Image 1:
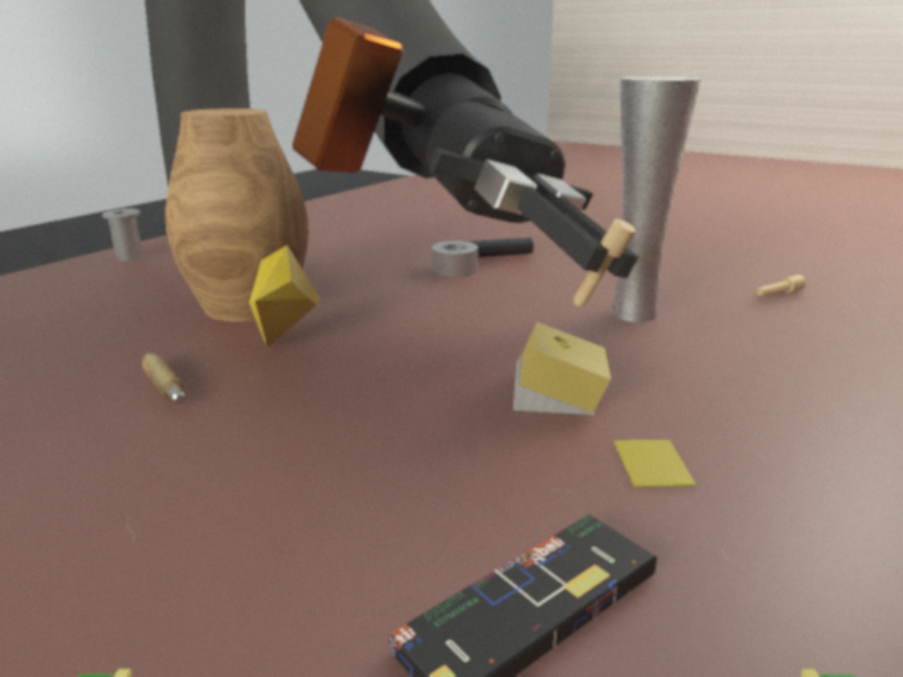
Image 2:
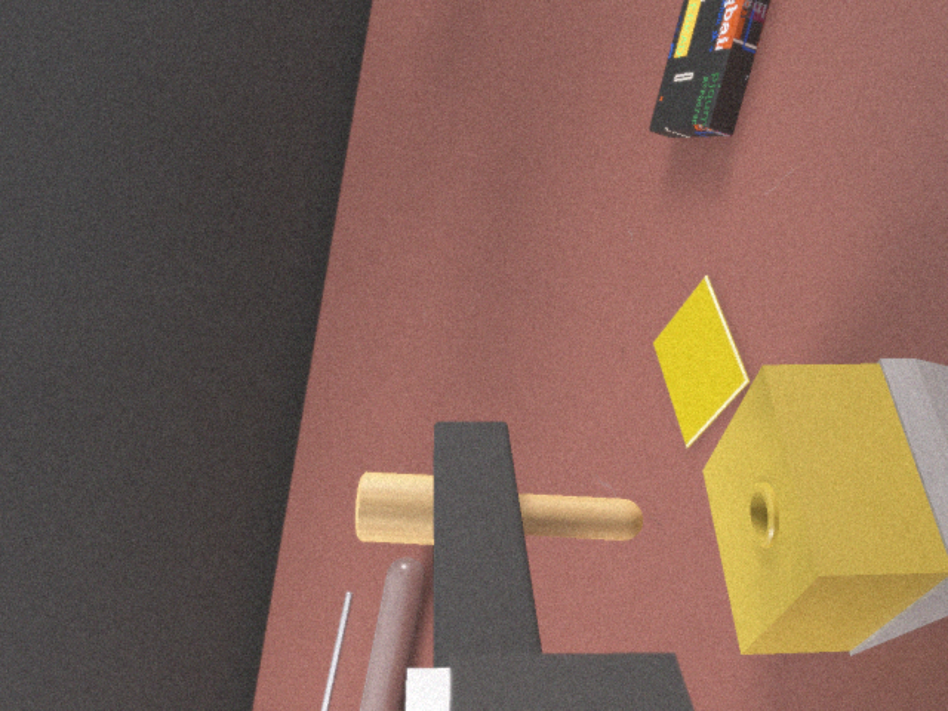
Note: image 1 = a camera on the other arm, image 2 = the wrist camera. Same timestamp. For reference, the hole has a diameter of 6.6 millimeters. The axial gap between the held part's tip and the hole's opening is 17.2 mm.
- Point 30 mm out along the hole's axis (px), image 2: (552, 519)
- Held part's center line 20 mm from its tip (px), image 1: (600, 267)
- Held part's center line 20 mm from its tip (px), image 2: (501, 513)
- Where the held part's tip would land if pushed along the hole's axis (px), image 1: (560, 339)
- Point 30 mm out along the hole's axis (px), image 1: (590, 280)
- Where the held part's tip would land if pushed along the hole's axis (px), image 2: (760, 518)
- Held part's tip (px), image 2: (642, 520)
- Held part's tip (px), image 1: (576, 305)
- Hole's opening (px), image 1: (561, 340)
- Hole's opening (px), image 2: (758, 514)

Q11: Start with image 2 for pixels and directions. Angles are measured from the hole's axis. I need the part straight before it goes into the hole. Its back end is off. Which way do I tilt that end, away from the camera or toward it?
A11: Toward the camera.

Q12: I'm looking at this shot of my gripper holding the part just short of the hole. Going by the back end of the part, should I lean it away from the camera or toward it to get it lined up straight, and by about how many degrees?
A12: Toward the camera, 6°
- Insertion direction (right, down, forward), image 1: [-0.34, 0.85, 0.41]

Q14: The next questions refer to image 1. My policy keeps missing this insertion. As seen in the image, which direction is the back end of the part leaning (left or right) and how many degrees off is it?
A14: Right, 5 degrees

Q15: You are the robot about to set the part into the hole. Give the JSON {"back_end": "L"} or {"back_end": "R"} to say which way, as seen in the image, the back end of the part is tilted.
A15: {"back_end": "R"}
